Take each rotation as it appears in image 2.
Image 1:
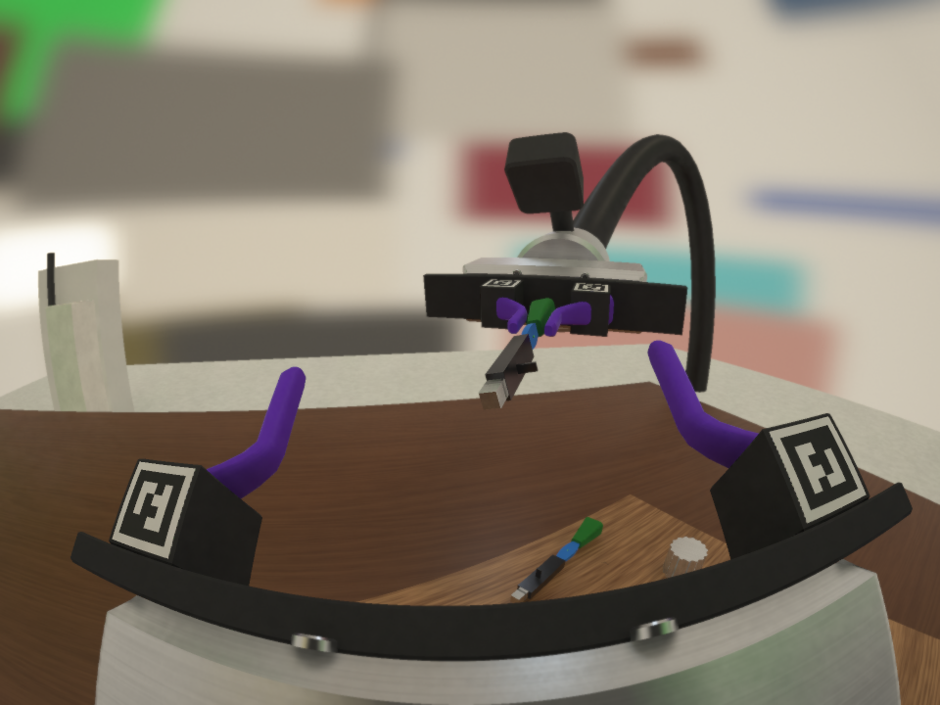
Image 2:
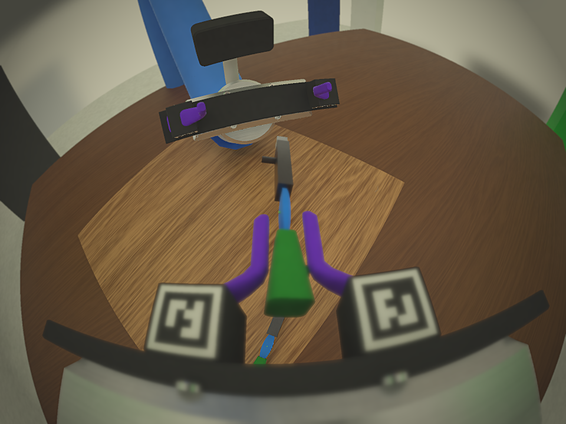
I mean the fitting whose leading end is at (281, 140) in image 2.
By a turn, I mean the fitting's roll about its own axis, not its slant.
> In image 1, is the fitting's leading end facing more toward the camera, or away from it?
Toward
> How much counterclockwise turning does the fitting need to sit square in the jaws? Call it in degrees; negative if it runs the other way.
14.2
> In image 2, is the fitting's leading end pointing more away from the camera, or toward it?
Away
